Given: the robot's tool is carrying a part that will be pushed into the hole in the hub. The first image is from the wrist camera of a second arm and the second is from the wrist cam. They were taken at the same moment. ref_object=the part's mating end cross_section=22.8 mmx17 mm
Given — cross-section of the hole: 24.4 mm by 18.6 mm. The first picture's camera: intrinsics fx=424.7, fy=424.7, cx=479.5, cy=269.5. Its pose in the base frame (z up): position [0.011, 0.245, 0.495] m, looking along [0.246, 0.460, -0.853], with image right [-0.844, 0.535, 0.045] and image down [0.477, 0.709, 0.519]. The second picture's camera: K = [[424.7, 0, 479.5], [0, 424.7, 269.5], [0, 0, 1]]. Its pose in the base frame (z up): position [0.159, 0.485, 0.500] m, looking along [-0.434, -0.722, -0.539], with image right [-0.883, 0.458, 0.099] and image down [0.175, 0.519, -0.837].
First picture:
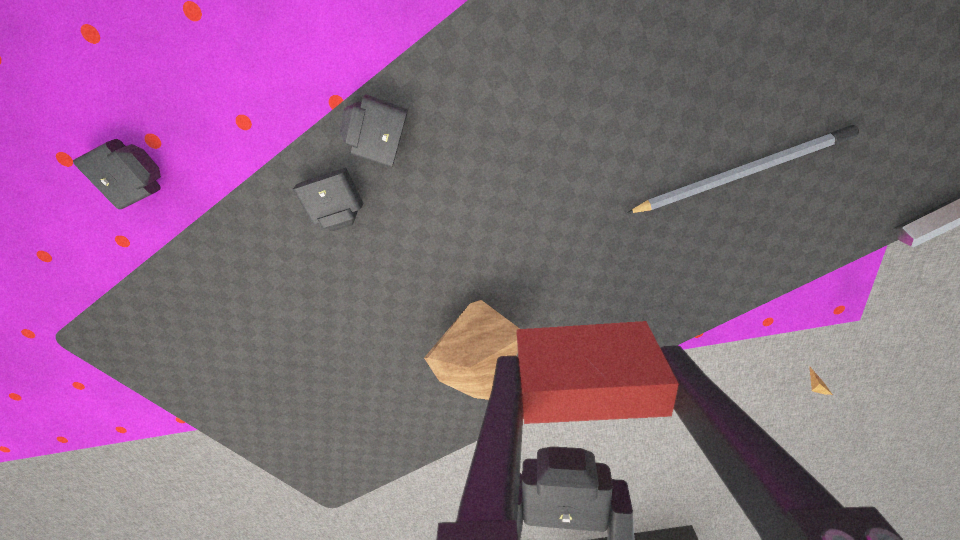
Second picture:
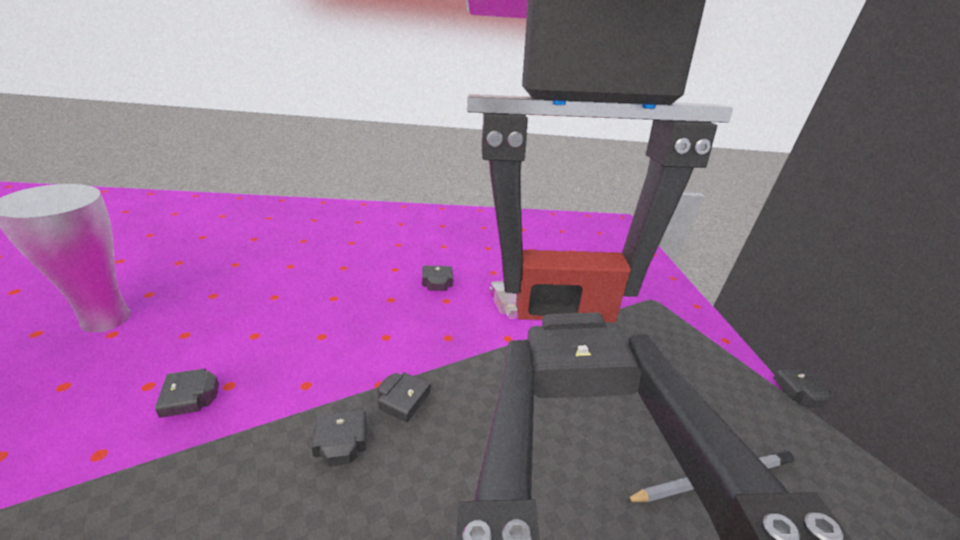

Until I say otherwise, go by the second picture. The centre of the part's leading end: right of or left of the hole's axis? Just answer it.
Right
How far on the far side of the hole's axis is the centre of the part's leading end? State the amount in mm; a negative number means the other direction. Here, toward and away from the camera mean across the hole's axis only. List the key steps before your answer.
The second picture: leading end at (569, 324), hole at (554, 300)
The first picture: leading end at (566, 458), hole at (564, 382)
Let g be the gap along the axis, d the offset away from the second picture's camera, and s the offset to the right in the second picture
s ≈ 3.3 mm
In the second picture it looks 10.4 mm out along the axis: 0.61 g + 0.79 d - 0.01 s = 10.4
In the first picture it looks 28.0 mm out along the axis: 0.69 g - 0.71 d + 0.14 s = 28.0
Solving: g = 29.8 mm, d = -9.8 mm
=> -9.8
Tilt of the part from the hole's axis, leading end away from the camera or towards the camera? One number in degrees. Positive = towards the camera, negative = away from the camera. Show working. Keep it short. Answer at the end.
If it were straight, the part would be seen about 41° from end-on
It's seen about 36° from end-on
Its tail end leans 41 - 36 = 5° towards the camera, so its leading end points away from the camera
=> -5
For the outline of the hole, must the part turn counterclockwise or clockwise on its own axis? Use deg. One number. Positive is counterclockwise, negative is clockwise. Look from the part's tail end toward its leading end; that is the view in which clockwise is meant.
-6
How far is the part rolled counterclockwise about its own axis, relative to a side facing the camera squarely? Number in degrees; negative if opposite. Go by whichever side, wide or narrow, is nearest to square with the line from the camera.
-15
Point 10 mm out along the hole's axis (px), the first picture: (563, 401)
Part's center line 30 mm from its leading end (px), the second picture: (584, 375)
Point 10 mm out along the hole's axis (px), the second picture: (558, 313)
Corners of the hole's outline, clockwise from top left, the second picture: (531, 283), (583, 285), (577, 316), (527, 315)
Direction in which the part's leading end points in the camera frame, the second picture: [0.02, -0.46, 0.89]
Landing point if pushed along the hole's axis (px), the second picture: (557, 282)
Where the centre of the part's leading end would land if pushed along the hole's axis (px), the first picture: (567, 404)
